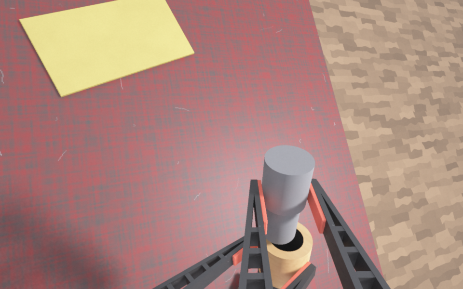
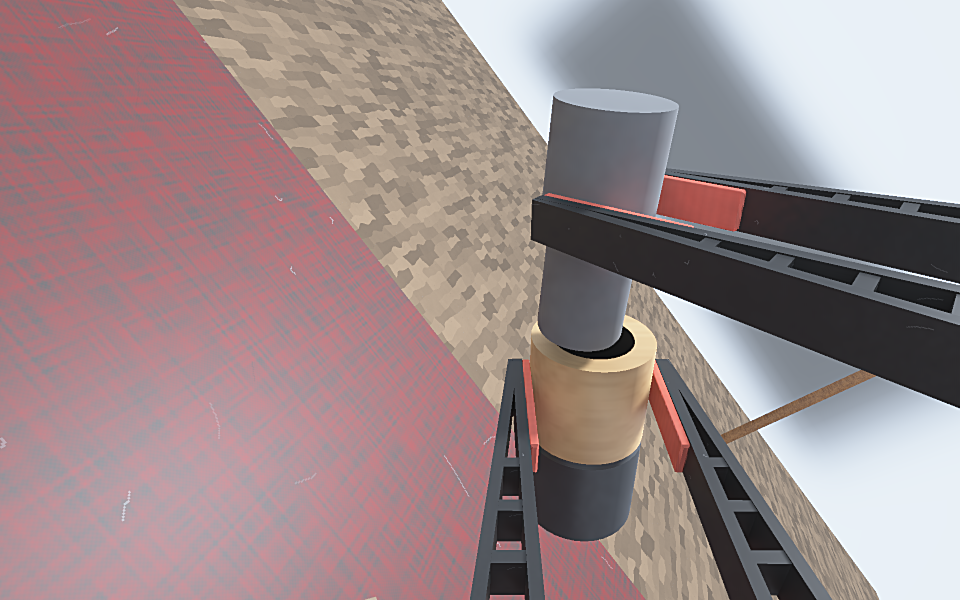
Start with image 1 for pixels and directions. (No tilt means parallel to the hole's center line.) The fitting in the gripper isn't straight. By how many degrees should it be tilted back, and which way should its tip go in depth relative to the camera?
3°, tip toward the camera
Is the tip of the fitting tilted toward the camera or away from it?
away
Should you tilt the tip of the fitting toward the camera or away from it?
toward
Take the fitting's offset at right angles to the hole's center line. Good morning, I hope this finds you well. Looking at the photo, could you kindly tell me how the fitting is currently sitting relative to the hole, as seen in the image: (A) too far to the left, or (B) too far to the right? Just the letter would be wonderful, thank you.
A
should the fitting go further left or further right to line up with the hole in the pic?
further right
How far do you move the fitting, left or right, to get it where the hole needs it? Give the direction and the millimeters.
4.2 mm right
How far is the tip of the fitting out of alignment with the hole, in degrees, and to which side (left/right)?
2 degrees, left
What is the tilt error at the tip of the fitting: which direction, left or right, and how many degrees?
Left, 2°
